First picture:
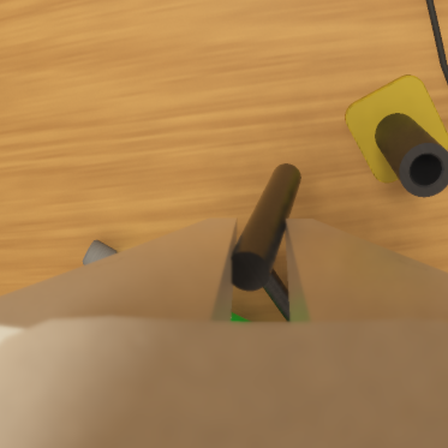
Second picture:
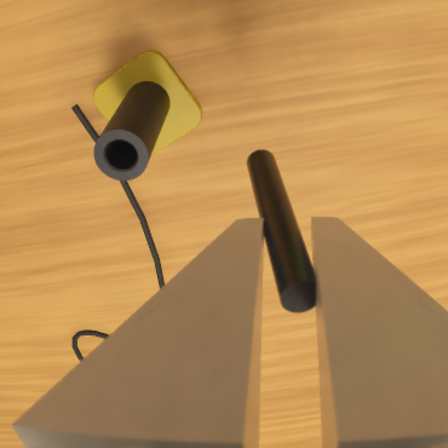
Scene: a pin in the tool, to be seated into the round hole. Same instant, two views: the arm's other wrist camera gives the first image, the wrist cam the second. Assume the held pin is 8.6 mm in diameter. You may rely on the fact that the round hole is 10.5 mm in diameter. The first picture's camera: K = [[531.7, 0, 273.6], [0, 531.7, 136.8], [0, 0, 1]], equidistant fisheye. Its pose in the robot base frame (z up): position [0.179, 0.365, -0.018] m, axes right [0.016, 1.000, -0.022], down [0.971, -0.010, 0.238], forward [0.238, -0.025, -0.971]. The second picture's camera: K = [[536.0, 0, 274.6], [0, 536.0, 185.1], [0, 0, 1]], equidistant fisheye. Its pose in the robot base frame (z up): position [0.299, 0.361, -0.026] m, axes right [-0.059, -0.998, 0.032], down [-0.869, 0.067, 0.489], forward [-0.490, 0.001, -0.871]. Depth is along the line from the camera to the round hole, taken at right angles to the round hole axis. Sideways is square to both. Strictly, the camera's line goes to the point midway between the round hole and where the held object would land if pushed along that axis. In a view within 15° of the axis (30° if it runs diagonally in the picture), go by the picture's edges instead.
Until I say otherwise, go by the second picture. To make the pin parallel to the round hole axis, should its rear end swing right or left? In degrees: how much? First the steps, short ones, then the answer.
Tip at [261, 162]
50 mm back along its center line: [291, 266]
If it were straight, that would be at [263, 267]
The difference has a component of 27.1 px right
At about 4.51 px/mm, that's 27.1 / 4.51 = 6.0 mm
Its rear end leans asin(6.0 / 50) = 7° that way, so its tip points left
Final answer: Left, 7°
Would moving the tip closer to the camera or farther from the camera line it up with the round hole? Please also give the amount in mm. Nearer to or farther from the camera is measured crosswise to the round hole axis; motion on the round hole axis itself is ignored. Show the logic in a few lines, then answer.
The second picture: tip at [261, 162], round hole at [120, 155]
The first picture: tip at [286, 177], round hole at [426, 170]
Let g be the gap along the axis, d the offset away from the second picture's camera, and s the offset to the right in the second picture
s ≈ 42.4 mm
In the second picture it looks -16.7 mm out along the axis: 0.49 g + 0.84 d - 0.22 s = -16.7
In the first picture it looks -24.7 mm out along the axis: 0.39 g - 0.44 d - 0.81 s = -24.7
Solving: g = 8.9 mm, d = -14.0 mm
Final answer: Farther, 14.0 mm
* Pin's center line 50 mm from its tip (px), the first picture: [257, 249]
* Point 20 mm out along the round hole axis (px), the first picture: [444, 191]
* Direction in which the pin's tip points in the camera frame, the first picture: [0.15, -0.23, 0.96]
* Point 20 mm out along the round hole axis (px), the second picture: [105, 186]
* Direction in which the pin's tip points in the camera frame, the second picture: [-0.16, -0.49, 0.86]
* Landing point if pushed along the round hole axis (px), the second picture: [260, 149]
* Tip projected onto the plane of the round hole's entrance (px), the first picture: [286, 168]
